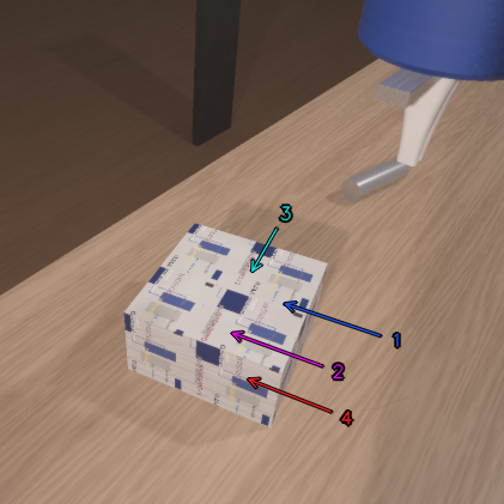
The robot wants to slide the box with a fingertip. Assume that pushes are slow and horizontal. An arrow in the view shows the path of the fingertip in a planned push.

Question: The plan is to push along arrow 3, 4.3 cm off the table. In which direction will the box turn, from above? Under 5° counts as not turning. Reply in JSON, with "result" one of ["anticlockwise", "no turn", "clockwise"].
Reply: {"result": "no turn"}
